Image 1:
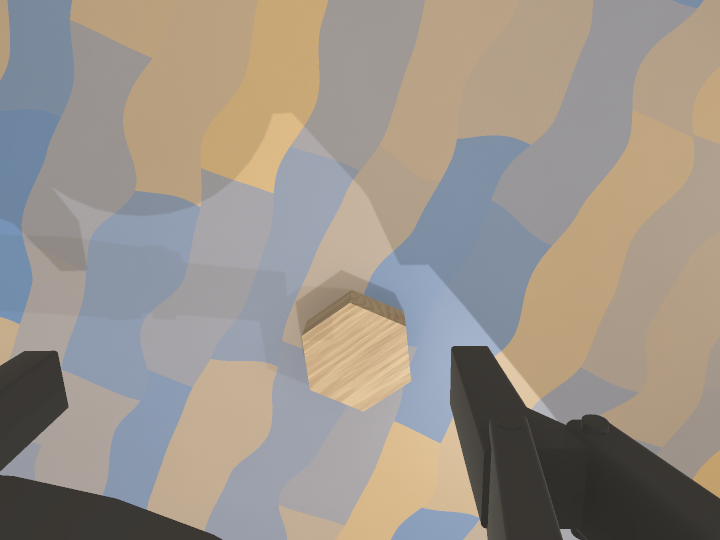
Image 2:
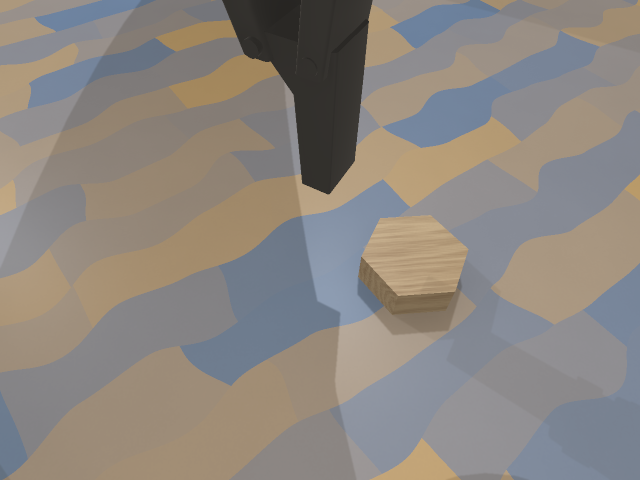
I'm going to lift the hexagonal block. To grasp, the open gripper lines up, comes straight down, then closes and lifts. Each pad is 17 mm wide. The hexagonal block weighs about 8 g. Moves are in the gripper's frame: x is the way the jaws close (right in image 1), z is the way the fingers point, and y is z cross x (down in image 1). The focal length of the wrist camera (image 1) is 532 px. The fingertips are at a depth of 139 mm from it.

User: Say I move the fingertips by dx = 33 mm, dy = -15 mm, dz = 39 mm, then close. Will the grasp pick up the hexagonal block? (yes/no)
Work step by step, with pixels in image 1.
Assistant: Open fingertips: (222, 280) and (538, 275)
Their height above the table: 8 mm
Way in: clear.
The fingers overlap it by 5 mm from their tips.
They only catch its edge, so the first finger pushes it aside.
Answer: no

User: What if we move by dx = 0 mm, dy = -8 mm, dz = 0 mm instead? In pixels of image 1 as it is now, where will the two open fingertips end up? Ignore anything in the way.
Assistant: (57, 352) and (451, 348)
